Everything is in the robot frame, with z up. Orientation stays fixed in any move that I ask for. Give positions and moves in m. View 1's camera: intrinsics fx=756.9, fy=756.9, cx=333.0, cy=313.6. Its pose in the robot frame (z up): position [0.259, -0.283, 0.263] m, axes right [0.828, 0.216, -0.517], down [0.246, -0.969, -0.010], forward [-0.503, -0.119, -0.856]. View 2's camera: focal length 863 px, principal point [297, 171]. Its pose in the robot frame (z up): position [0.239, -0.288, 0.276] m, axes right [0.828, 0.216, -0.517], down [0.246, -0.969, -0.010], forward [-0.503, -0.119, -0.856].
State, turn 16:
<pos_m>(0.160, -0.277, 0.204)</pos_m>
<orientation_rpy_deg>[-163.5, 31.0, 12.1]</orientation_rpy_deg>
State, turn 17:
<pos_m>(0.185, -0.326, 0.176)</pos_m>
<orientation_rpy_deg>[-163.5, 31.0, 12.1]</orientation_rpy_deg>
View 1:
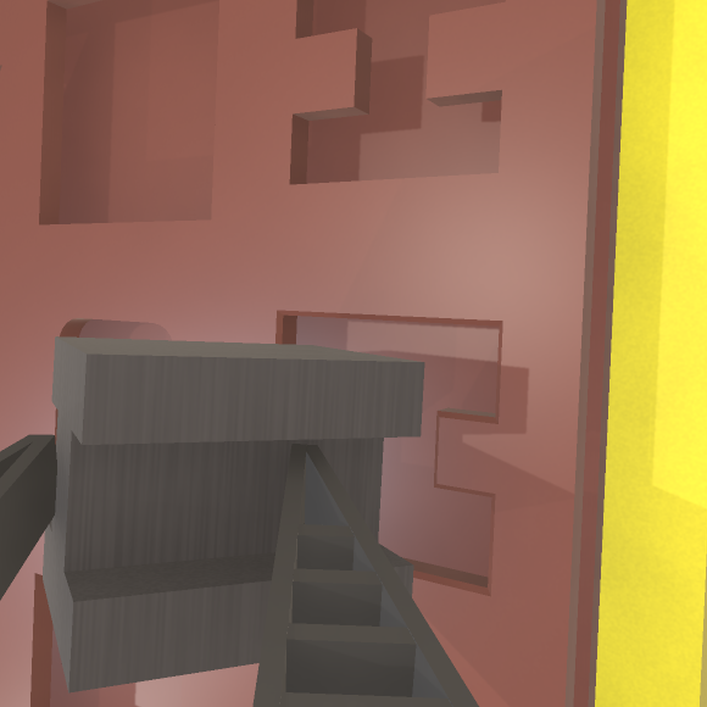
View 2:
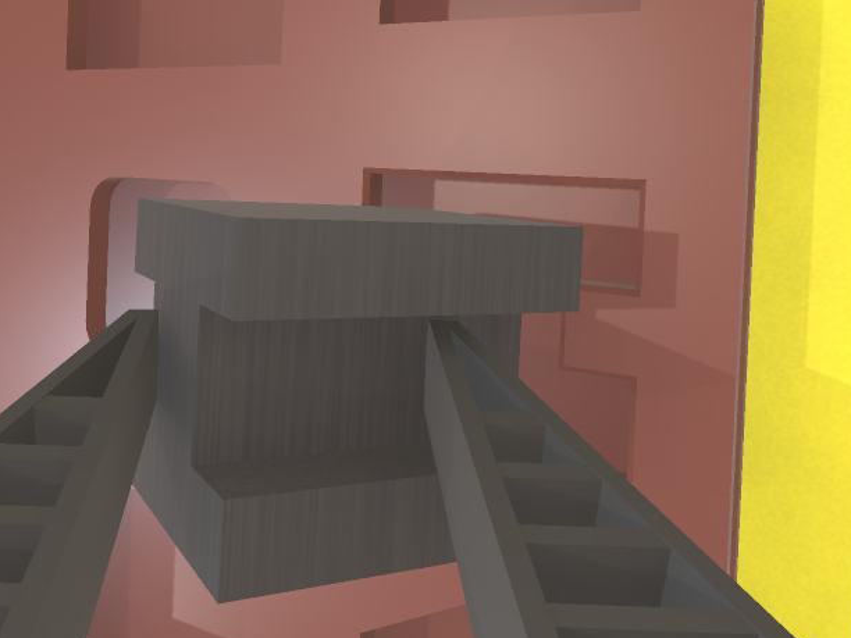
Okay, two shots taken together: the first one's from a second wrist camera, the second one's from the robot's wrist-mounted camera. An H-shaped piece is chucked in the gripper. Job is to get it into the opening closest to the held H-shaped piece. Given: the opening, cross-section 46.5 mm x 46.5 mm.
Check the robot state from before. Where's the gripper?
(0.185, -0.326, 0.176)
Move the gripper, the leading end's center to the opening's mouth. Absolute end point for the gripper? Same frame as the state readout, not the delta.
(0.181, -0.324, 0.162)
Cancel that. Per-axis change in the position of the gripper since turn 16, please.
(0.025, -0.049, -0.028)
